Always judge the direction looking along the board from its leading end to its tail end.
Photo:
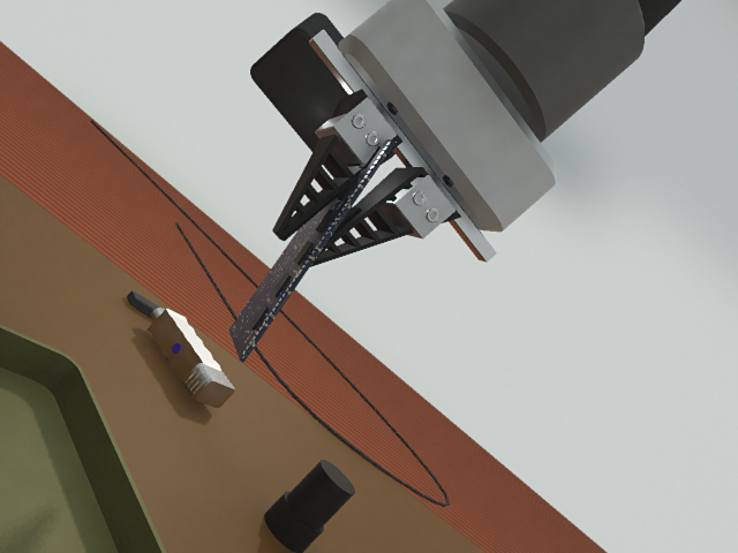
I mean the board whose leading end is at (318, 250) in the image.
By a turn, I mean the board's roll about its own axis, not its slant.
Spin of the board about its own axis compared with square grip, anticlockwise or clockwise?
Anticlockwise
